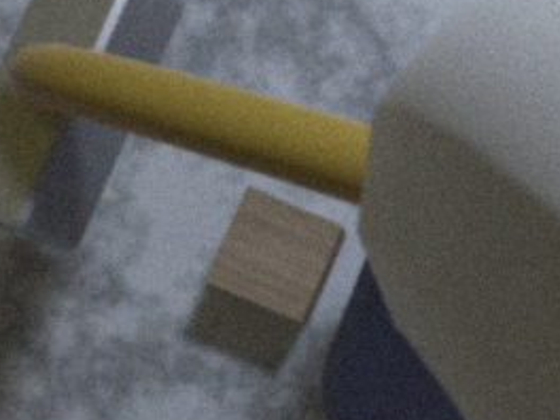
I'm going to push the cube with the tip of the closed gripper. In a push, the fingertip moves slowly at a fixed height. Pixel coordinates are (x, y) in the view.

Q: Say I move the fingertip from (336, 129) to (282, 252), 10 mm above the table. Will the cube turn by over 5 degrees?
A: No
